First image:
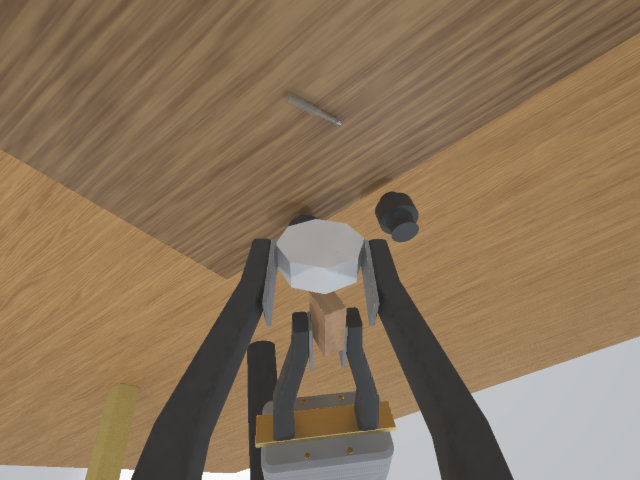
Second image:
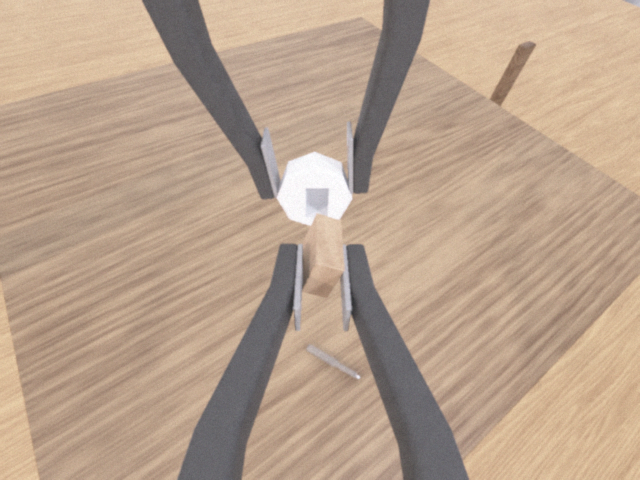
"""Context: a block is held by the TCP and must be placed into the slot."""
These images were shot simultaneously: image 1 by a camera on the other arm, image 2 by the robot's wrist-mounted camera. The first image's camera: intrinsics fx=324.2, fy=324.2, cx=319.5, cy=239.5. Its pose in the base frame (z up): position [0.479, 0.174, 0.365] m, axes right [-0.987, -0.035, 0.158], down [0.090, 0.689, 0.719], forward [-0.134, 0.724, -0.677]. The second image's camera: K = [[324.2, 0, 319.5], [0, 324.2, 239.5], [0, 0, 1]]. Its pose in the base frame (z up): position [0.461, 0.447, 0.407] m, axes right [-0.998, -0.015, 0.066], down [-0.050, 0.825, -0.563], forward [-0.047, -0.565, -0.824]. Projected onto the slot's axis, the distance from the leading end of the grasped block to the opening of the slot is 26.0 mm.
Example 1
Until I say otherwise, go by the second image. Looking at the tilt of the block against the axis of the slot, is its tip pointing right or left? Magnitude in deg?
0°
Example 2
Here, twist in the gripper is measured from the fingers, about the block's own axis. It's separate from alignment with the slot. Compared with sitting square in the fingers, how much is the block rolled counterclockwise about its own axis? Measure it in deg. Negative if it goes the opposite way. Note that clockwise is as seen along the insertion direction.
-20
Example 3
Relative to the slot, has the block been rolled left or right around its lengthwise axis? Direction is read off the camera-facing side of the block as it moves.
Right
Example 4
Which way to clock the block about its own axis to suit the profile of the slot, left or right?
Left
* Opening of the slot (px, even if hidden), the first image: (322, 264)
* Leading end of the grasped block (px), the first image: (327, 298)
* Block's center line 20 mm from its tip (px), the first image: (326, 322)
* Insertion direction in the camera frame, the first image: [0.00, -0.84, -0.55]
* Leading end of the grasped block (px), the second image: (321, 230)
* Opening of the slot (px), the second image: (316, 203)
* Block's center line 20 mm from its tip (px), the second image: (321, 255)
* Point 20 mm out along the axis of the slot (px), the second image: (316, 223)
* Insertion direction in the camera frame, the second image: [0.00, -0.67, 0.74]
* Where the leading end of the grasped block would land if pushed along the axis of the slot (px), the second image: (321, 203)
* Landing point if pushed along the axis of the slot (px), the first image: (327, 264)
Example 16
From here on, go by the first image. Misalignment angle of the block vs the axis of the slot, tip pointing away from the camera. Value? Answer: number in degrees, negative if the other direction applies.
0
